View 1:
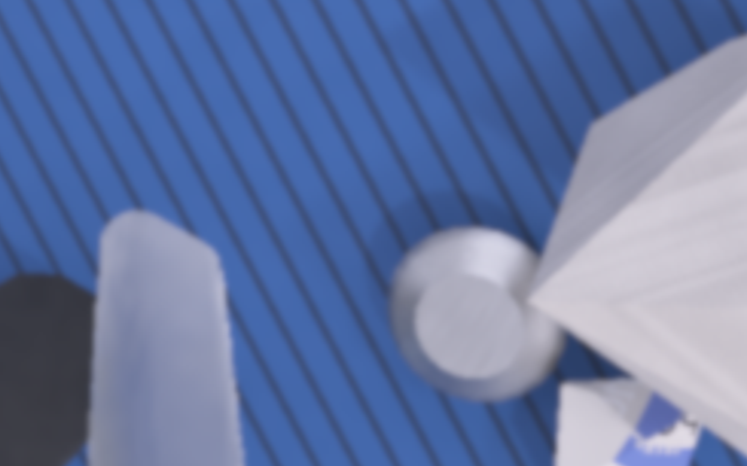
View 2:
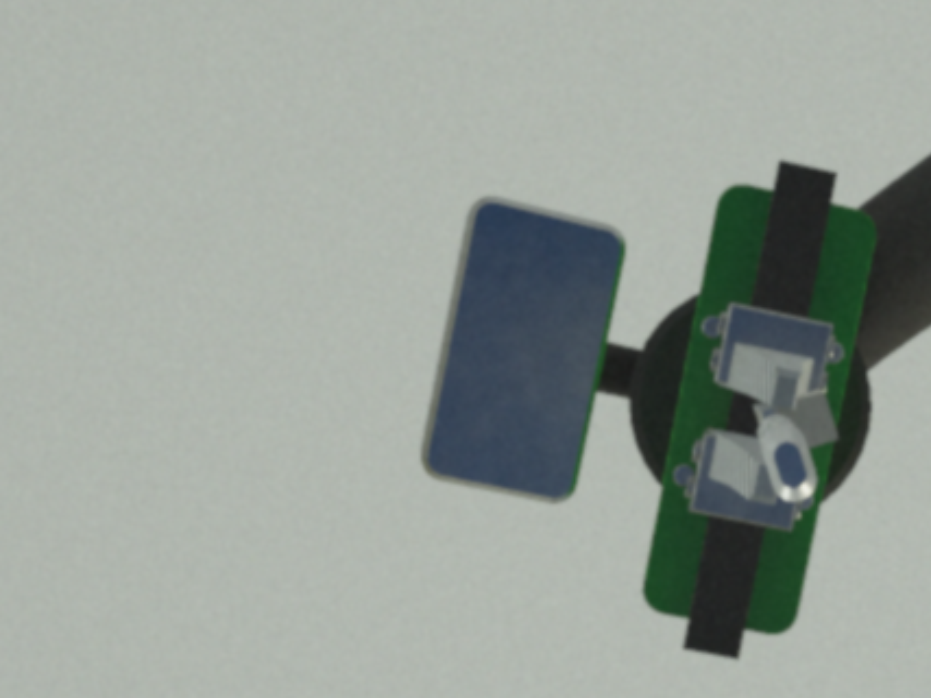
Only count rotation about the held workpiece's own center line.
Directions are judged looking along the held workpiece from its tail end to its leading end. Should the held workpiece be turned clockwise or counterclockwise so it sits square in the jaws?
counterclockwise
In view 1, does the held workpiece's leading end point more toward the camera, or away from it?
away
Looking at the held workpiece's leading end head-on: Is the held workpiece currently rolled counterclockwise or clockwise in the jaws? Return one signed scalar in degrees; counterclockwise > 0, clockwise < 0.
29
